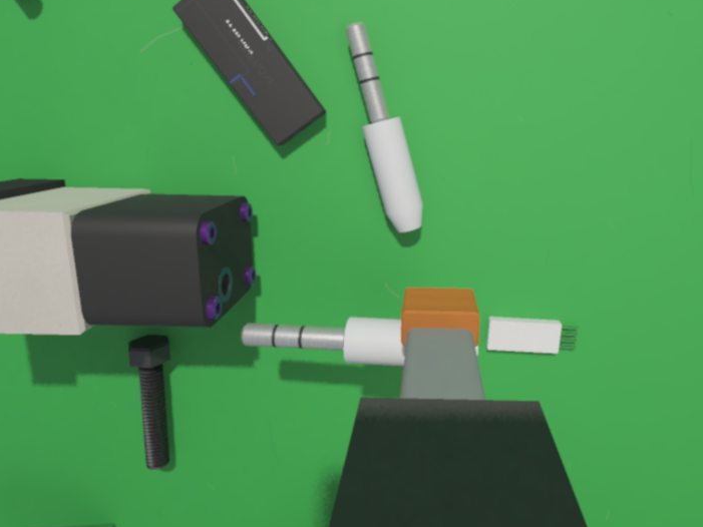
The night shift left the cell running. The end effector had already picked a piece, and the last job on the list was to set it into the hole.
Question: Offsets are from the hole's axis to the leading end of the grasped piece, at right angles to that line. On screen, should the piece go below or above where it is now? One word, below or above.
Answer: above
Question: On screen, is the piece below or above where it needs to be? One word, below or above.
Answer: below
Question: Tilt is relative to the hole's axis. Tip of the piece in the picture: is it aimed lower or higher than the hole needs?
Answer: higher
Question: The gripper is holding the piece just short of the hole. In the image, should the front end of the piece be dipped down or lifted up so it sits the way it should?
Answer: down
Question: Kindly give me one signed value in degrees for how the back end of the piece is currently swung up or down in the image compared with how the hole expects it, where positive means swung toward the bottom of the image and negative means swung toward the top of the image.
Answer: +1.7°
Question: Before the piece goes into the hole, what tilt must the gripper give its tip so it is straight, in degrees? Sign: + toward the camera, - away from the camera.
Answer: +3.8°
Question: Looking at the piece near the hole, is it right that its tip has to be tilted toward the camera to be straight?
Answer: Yes
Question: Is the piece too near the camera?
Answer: Yes
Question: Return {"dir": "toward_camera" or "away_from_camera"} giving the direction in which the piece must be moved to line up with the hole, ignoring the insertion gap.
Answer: {"dir": "away_from_camera"}
